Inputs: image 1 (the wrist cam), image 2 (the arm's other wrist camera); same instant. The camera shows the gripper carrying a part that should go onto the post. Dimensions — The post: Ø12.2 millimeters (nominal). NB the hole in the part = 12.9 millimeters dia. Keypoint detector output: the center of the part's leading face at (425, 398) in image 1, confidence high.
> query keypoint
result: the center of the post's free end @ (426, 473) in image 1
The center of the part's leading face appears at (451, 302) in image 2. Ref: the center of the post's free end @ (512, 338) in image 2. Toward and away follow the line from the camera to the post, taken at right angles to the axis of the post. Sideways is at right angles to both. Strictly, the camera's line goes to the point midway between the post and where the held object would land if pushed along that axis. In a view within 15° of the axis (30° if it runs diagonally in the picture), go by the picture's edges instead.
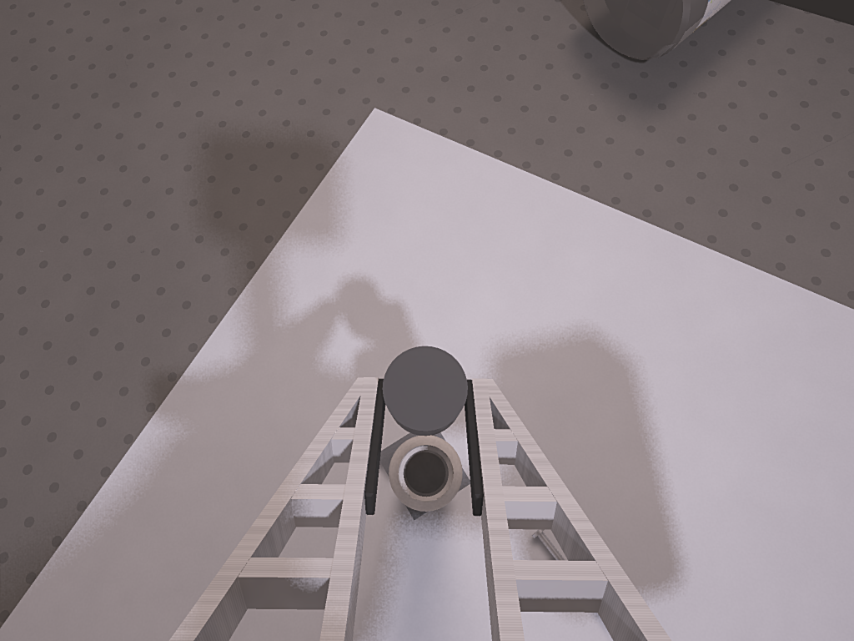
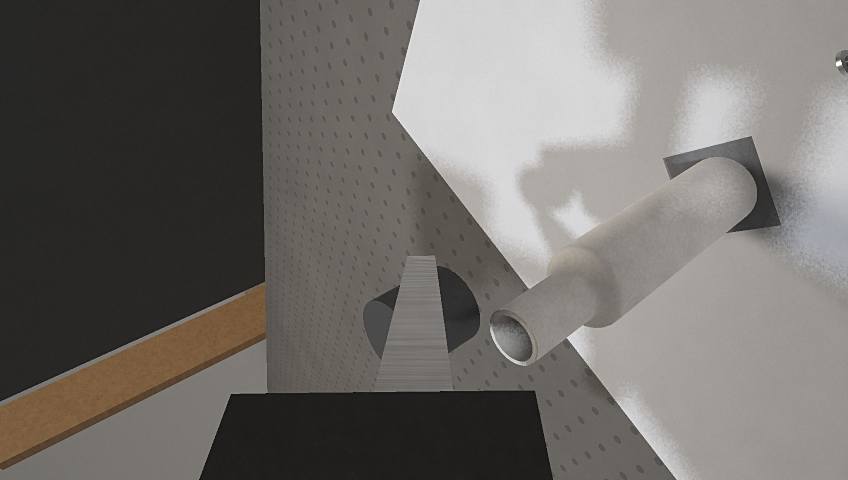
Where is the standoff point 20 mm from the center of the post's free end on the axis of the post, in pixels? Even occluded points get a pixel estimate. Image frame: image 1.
(426, 473)
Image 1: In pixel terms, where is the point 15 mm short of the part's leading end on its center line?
(425, 389)
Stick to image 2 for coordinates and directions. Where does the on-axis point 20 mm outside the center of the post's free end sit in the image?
(437, 391)
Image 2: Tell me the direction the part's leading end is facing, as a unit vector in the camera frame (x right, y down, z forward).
[0.74, -0.38, 0.56]
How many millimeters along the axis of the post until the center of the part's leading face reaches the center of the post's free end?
0.2 mm
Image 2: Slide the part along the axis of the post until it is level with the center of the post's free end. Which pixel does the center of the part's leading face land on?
(452, 301)
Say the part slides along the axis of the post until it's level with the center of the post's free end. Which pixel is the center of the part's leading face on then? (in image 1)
(425, 398)
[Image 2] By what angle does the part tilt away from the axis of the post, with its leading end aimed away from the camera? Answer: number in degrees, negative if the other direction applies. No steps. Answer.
0
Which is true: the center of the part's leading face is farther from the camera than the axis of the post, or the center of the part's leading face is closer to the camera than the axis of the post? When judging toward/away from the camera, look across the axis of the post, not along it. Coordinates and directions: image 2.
Farther
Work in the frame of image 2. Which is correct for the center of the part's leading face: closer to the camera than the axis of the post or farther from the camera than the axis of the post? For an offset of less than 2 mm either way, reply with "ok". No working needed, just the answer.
Farther
